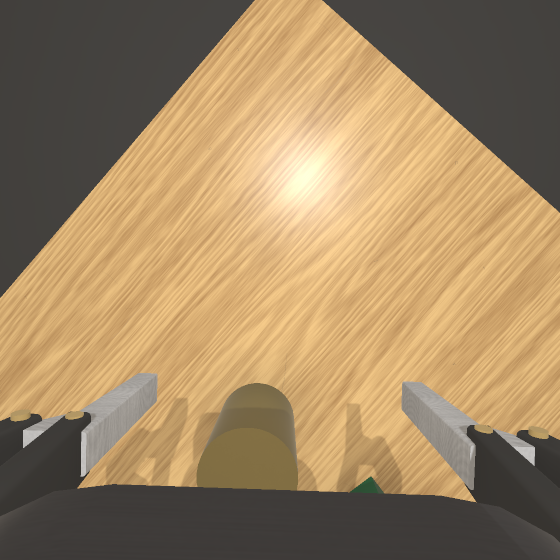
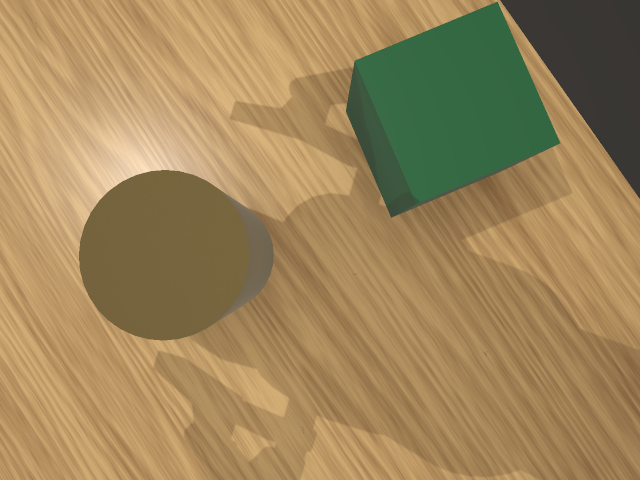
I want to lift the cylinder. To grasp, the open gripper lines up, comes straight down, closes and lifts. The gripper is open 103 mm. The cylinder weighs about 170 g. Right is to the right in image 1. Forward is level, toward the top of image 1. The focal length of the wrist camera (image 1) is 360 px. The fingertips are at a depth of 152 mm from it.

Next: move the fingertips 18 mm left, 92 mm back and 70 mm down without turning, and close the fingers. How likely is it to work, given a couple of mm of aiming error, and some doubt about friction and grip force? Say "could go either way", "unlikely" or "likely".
unlikely
